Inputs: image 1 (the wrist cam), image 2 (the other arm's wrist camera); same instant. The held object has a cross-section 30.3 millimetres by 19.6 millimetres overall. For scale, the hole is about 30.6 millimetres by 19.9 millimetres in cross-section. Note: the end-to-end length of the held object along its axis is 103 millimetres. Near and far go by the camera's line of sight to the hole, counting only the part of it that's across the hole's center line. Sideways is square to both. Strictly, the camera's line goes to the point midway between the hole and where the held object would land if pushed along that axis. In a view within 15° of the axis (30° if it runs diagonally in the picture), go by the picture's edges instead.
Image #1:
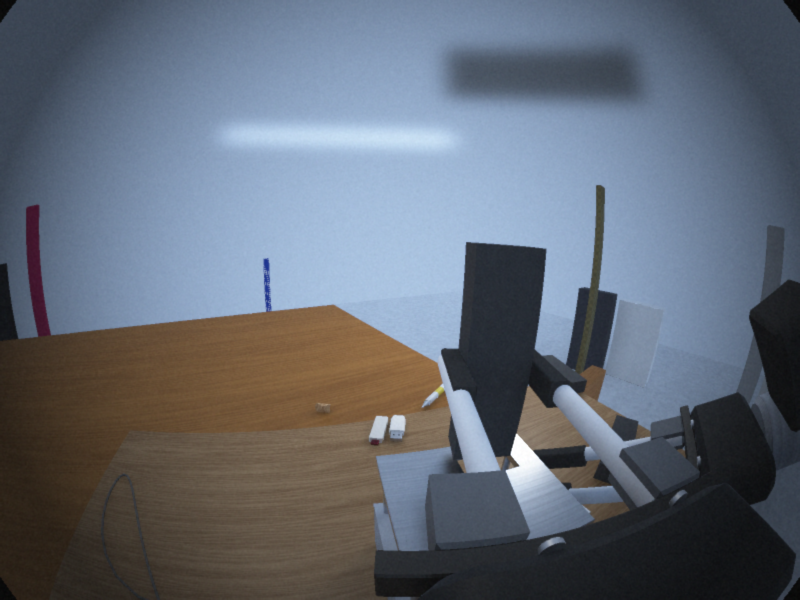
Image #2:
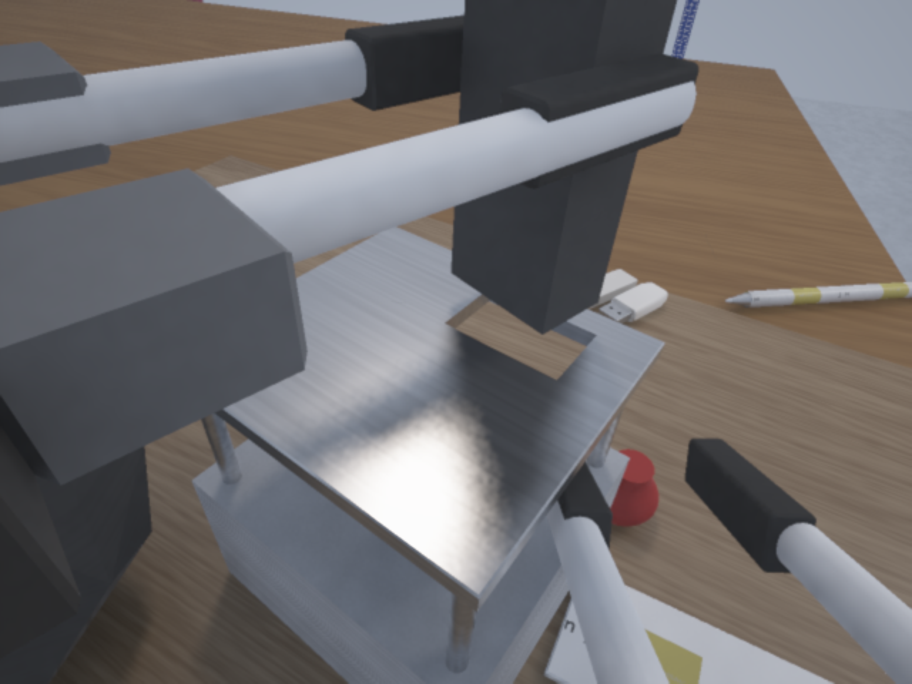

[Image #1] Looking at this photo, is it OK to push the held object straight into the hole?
No. Turn the held object 12° counterclockwise, as seen from its tail end. Move the held object 6.4 mm right and 2.7 mm toward the camera. Then slide it straight in.

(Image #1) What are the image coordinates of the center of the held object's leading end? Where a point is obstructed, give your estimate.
(478, 446)

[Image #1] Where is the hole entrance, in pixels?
(487, 461)

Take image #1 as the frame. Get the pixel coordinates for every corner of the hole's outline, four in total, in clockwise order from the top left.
(454, 455), (503, 445), (520, 466), (468, 479)

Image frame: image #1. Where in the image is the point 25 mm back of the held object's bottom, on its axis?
(486, 407)

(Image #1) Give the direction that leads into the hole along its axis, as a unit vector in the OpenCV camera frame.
[-0.03, 0.98, 0.21]

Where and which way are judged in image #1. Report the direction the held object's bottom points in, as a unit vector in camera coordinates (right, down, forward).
[-0.03, 0.98, 0.21]

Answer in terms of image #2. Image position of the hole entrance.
(520, 329)

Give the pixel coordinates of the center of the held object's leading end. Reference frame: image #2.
(522, 287)

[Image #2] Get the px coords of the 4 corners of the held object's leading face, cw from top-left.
(450, 273), (506, 248), (598, 302), (542, 335)

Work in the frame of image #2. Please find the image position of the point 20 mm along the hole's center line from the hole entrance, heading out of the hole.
(531, 256)

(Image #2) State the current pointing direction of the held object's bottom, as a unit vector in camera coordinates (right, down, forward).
[-0.05, 0.76, 0.64]

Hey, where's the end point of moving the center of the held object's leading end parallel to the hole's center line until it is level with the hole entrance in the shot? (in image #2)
(519, 311)

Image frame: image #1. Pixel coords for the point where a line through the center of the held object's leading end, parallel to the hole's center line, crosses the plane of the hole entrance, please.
(476, 456)
